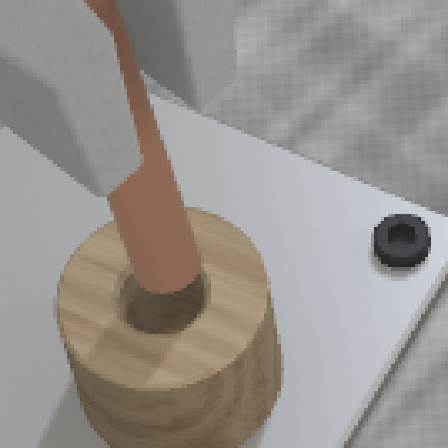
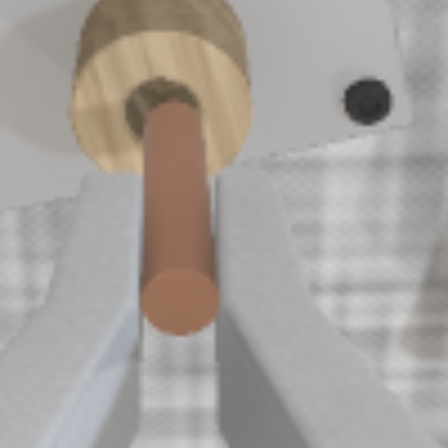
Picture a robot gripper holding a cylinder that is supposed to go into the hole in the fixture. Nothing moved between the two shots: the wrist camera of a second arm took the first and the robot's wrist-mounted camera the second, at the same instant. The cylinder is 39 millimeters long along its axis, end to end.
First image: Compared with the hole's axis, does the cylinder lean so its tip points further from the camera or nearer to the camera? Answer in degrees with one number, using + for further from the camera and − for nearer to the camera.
-7
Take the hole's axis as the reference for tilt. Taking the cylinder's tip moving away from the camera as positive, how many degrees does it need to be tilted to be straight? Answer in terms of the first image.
7°
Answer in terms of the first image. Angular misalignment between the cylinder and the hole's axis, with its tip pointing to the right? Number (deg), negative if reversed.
4
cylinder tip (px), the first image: (167, 265)
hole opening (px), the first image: (161, 293)
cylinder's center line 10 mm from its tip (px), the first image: (145, 200)
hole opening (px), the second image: (161, 114)
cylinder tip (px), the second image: (174, 129)
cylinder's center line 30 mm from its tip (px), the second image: (178, 254)
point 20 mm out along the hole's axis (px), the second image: (158, 212)
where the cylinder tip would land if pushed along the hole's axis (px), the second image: (174, 114)
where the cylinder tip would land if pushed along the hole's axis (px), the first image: (172, 283)
